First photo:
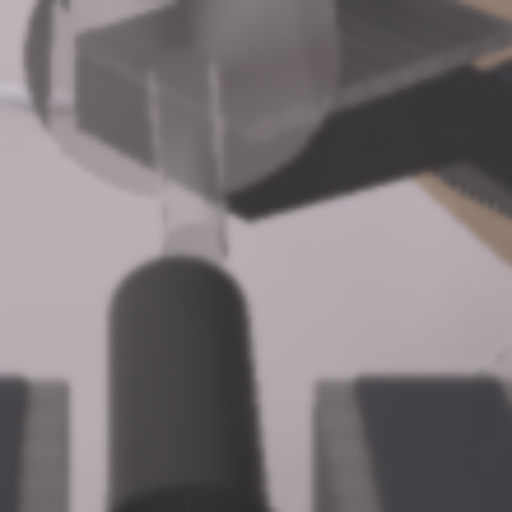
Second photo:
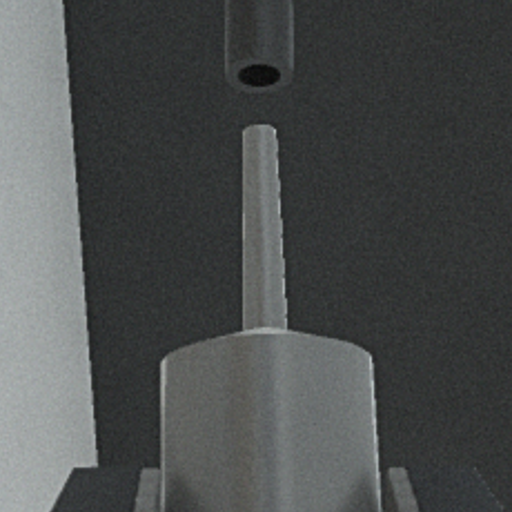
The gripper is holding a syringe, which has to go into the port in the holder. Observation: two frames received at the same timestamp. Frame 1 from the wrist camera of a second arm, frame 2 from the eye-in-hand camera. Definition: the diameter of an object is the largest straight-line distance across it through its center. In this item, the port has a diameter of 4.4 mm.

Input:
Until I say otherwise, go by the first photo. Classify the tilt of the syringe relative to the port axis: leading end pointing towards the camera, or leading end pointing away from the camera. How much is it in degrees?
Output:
Away, 1°
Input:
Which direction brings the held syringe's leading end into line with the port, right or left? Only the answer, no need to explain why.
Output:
Left
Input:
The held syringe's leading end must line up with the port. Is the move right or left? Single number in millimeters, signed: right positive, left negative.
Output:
-1.0
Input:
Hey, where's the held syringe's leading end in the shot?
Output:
(195, 250)
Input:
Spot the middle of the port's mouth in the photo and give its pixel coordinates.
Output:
(178, 318)
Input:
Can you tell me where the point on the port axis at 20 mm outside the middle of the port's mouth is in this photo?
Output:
(170, 143)
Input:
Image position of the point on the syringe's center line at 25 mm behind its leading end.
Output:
(181, 51)
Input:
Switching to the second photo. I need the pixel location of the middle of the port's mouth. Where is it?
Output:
(259, 75)
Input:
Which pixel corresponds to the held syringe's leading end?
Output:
(259, 132)
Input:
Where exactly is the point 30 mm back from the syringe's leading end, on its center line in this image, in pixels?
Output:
(268, 431)
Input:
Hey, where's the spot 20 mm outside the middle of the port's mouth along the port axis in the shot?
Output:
(259, 259)
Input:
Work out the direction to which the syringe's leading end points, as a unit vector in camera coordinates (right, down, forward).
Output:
[-0.01, -0.94, 0.34]
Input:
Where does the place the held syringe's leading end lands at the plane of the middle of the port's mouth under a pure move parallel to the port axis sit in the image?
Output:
(259, 70)
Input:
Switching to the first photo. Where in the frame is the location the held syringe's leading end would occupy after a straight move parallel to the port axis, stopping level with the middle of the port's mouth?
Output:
(200, 317)
